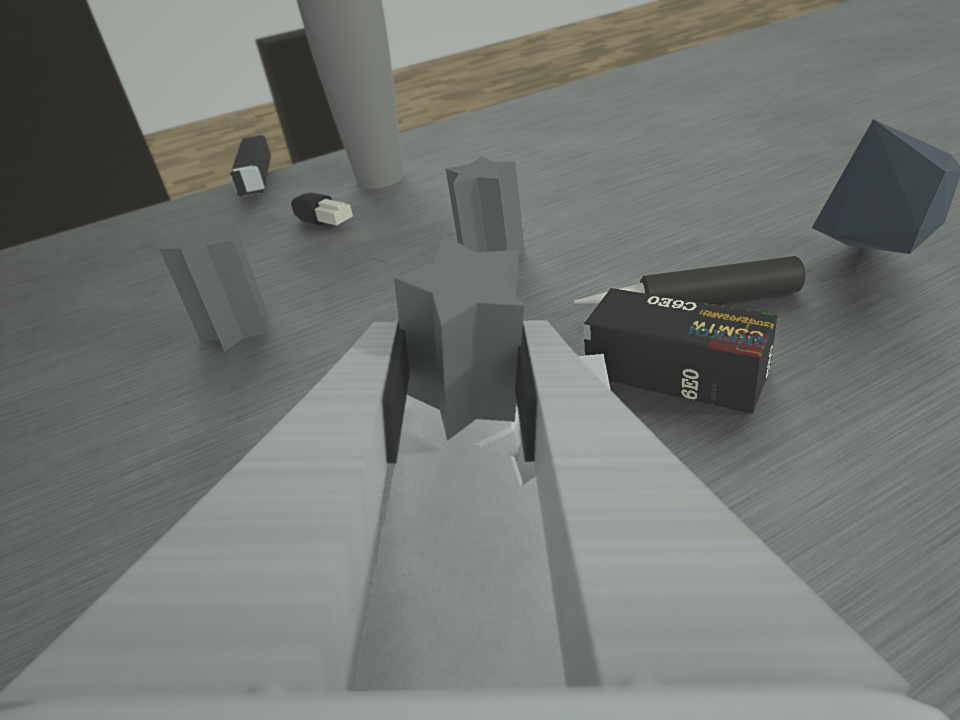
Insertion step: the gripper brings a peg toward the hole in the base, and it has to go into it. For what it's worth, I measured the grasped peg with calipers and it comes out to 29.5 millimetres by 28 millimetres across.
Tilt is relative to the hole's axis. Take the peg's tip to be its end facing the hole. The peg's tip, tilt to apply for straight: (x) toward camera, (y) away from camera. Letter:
x

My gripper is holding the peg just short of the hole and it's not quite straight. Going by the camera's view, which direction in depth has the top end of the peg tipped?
Toward the camera

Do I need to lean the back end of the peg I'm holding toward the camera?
No.

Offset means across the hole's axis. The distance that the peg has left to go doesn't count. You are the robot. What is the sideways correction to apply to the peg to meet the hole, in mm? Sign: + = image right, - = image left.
+17.8 mm

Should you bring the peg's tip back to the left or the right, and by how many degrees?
The right, 6.9°

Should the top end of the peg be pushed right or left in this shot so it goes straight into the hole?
Left.

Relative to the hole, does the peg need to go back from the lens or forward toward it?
Forward toward the lens, 5.7 mm.

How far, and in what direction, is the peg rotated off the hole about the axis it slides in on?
2.0 degrees counterclockwise
